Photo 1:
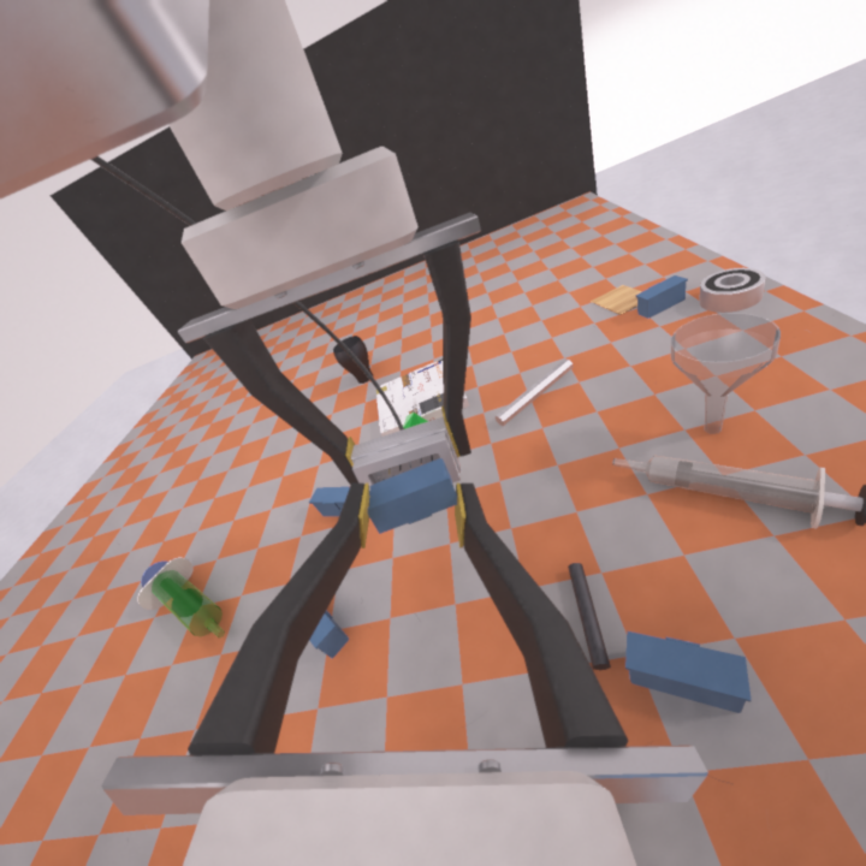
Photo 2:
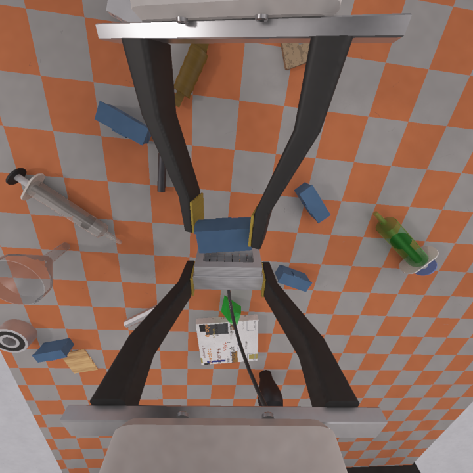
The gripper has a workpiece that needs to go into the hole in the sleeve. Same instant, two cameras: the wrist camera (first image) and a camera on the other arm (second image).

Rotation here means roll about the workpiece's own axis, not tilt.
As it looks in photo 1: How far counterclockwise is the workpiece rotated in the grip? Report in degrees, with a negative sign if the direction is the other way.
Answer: 23

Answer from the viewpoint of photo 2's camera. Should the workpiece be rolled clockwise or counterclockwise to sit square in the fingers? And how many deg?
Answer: clockwise, 23°

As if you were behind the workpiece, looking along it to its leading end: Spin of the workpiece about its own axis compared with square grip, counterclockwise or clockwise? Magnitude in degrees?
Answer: counterclockwise, 23°

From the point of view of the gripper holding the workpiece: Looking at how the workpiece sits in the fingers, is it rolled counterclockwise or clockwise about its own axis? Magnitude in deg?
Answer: counterclockwise, 23°
